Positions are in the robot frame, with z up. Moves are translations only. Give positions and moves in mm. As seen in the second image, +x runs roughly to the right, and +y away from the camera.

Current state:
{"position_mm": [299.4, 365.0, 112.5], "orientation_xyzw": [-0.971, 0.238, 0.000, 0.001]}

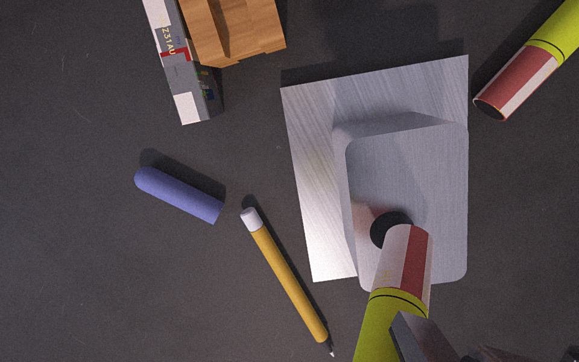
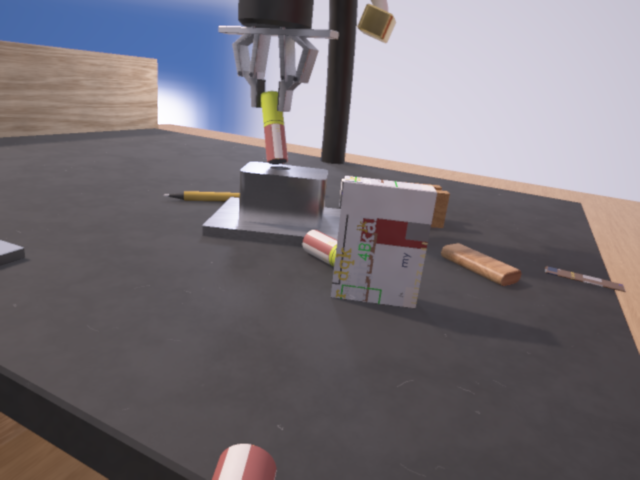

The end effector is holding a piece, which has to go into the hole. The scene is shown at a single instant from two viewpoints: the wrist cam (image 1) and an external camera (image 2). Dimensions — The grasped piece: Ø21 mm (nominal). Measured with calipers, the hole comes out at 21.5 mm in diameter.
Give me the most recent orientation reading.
[-0.971, 0.238, 0.000, 0.001]
